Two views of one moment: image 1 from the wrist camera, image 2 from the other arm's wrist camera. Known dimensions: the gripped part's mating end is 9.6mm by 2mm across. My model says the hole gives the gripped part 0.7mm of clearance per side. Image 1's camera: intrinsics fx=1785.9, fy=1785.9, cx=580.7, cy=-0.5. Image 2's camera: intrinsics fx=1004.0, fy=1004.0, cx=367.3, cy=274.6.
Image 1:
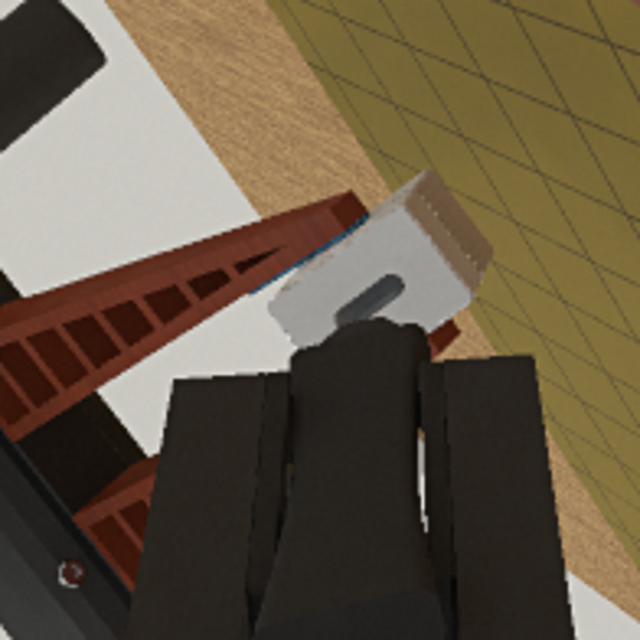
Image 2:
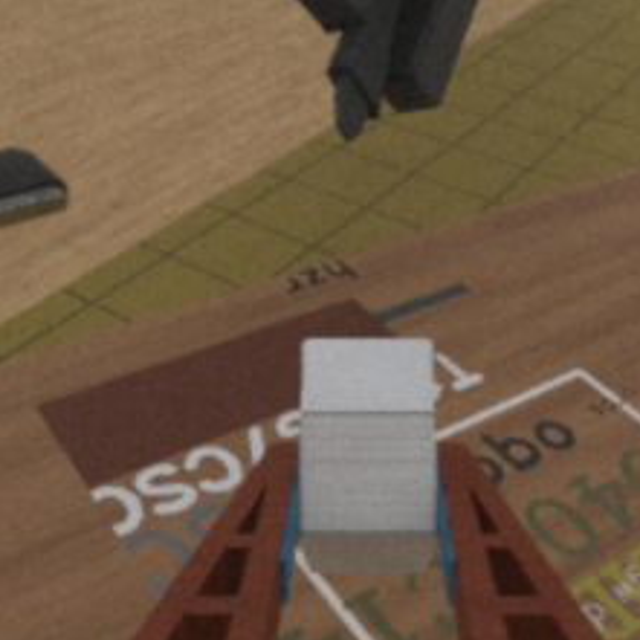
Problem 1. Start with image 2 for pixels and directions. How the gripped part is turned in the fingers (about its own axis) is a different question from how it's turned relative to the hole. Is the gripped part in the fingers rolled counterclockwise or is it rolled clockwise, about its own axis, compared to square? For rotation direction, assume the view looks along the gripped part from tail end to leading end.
counterclockwise

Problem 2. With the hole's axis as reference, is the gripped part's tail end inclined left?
no

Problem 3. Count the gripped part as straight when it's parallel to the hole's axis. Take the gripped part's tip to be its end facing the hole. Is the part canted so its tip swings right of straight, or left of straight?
Left
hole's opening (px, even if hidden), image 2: (367, 372)

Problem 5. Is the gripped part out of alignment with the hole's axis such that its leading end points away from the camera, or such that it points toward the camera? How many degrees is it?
4 degrees toward

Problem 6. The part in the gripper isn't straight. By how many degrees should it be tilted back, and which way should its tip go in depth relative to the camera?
4°, tip away from the camera
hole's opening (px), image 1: (369, 302)

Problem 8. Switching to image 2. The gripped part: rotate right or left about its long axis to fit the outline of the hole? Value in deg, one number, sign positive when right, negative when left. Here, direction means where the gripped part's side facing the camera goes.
25
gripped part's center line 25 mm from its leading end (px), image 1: (357, 435)
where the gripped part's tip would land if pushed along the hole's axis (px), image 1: (432, 217)

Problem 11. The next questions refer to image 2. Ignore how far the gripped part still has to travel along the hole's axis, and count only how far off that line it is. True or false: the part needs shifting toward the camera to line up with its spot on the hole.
True

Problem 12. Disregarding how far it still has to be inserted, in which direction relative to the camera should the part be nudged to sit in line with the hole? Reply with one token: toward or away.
toward
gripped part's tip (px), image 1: (361, 325)
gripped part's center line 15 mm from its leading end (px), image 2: (360, 66)
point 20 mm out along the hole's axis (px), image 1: (338, 349)
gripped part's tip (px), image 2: (343, 132)
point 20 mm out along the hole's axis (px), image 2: (367, 240)
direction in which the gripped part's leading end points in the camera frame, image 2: [-0.19, 0.84, -0.50]
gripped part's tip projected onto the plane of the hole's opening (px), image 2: (339, 406)
